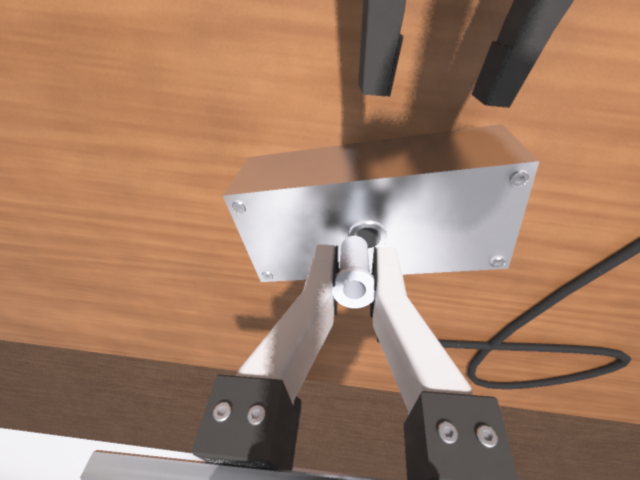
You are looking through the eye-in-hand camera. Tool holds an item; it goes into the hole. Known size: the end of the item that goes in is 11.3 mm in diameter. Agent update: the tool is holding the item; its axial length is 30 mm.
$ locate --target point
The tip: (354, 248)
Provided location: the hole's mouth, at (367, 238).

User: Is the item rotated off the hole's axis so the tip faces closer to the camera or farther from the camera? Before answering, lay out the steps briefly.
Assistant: If it were straight, the item would be seen about 41° from end-on
It's seen about 28° from end-on
Its tail end leans 41 - 28 = 13° closer to the camera, so its tip points farther from the camera
=> farther

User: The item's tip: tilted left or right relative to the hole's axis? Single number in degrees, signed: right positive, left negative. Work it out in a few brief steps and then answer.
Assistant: Tip at (354, 248)
20 mm back along its center line: (354, 274)
If it were straight, that would be at (353, 283)
The difference has a component of 1.4 px right
At about 2.73 px/mm, that's 1.4 / 2.73 = 0.5 mm
Its tail end leans asin(0.5 / 20) = 1° that way, so its tip points left
=> -1

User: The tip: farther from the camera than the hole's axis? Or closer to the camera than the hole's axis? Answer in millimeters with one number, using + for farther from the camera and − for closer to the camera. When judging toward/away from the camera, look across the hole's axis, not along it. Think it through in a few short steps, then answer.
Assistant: Tip at (354, 248), hole at (367, 238)
Gap along the axis ≈ 4.7 mm
Pushed straight in, it lands at (354, 240)
Its miss has a component of 2.7 px farther from the camera
Scale that way ≈ 1.8 px/mm
Offset = 2.7 / 1.8 = 1.5 mm
=> 1.5

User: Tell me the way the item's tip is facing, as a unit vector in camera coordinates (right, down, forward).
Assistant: [0.07, -0.46, 0.88]

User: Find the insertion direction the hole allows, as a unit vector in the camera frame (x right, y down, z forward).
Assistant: [0.09, -0.65, 0.76]

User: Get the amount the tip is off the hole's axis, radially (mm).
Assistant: 5.8 mm
